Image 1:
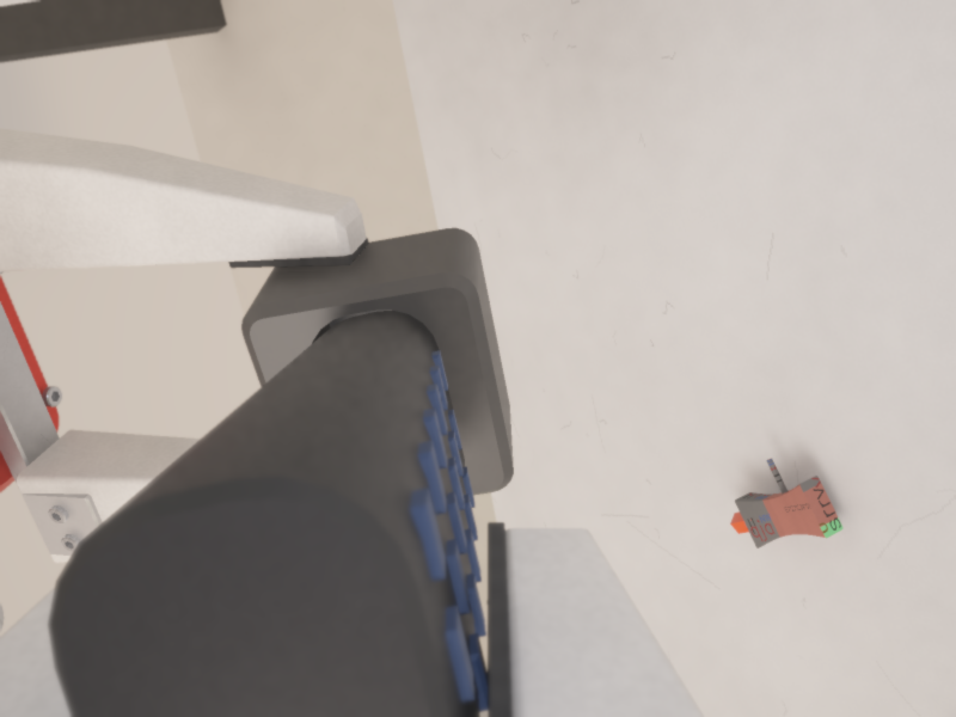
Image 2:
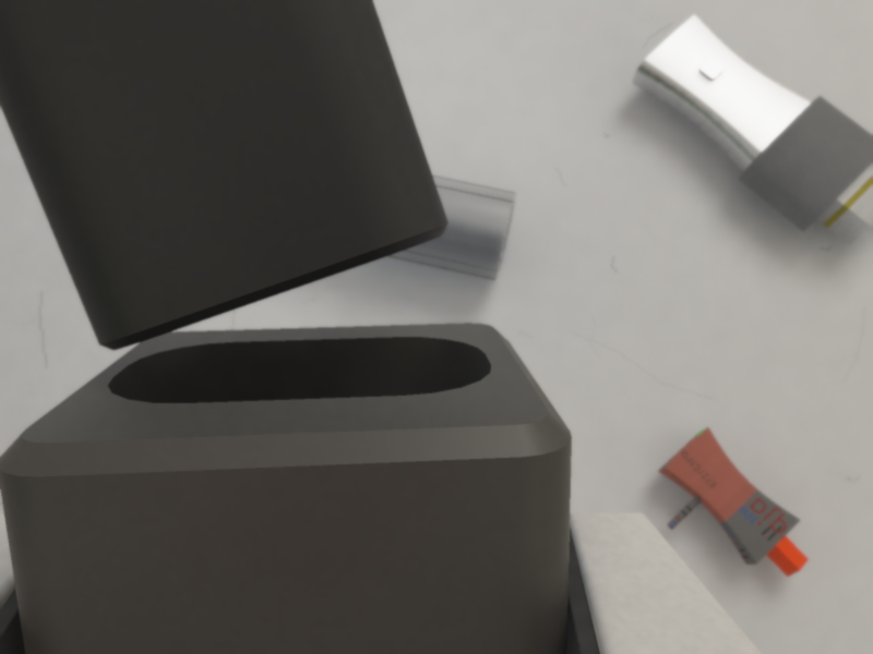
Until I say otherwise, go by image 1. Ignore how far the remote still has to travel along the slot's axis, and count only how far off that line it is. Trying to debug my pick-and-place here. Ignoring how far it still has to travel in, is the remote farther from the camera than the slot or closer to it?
Closer
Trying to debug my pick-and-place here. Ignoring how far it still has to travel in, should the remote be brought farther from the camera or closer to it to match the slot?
Farther
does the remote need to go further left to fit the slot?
yes
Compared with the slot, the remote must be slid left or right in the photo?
Left
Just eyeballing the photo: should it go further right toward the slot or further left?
It should go further left.
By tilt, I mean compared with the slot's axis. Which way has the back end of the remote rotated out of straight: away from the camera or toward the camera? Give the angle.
Toward the camera, 18.6°
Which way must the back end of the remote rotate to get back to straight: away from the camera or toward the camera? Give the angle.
Away from the camera, 18.6°
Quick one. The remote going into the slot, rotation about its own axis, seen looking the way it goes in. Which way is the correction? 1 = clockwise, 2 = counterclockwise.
1
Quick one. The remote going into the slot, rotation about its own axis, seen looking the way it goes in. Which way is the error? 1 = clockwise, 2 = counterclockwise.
2
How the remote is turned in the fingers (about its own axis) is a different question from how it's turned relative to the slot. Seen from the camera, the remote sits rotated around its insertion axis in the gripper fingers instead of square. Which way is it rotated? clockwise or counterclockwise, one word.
counterclockwise
